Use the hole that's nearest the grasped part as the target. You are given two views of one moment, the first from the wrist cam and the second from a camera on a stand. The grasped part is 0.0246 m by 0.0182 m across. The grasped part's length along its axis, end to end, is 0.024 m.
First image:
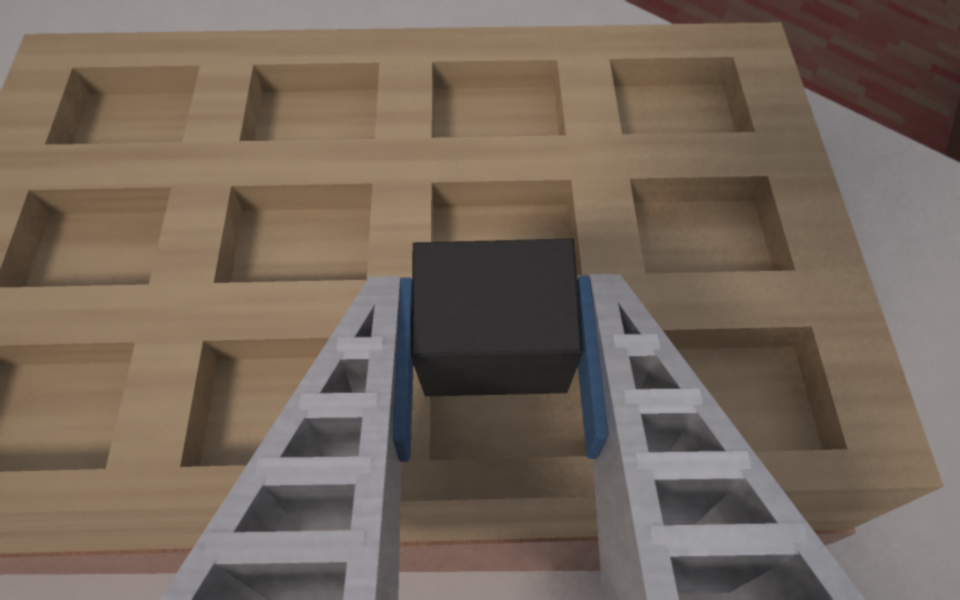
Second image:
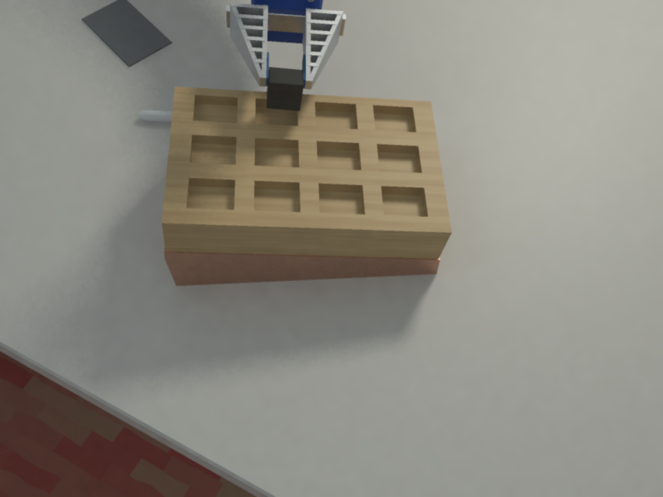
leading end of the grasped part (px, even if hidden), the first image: [494, 345]
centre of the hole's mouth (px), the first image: [513, 392]
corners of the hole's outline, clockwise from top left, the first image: [430, 335], [589, 331], [603, 455], [429, 460]
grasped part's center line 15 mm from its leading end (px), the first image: [494, 315]
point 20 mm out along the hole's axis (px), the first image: [518, 348]
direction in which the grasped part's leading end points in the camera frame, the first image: [0.02, 0.37, 0.93]
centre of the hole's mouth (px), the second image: [276, 112]
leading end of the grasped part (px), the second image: [283, 102]
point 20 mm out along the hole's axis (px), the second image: [278, 93]
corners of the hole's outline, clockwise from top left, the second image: [255, 98], [297, 100], [298, 126], [255, 123]
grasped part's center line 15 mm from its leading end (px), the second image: [285, 85]
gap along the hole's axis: 0.015 m
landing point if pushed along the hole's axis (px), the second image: [281, 115]
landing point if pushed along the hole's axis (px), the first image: [492, 378]
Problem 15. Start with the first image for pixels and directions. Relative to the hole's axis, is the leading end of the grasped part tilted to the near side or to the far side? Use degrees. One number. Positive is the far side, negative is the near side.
8
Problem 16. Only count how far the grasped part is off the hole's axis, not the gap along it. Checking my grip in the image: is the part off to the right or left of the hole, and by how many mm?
Left, 4 mm
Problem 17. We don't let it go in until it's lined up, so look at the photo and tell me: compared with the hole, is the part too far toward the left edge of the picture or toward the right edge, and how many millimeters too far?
Toward the left edge, 4 mm
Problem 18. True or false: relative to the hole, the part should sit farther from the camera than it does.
False
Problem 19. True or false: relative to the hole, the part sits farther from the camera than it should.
True
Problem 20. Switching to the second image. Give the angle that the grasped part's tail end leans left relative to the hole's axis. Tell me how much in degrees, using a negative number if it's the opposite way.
-1
